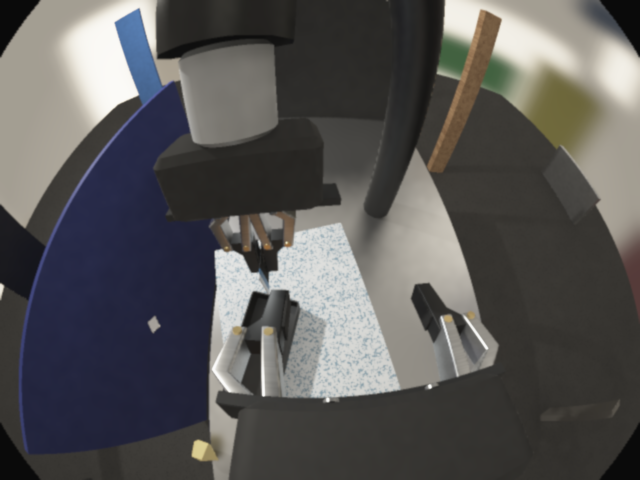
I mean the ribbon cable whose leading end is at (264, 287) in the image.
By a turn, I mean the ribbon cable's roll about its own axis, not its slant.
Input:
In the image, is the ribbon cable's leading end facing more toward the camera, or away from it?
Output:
toward
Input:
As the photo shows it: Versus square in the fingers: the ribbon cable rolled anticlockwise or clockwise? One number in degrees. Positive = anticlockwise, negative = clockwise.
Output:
9
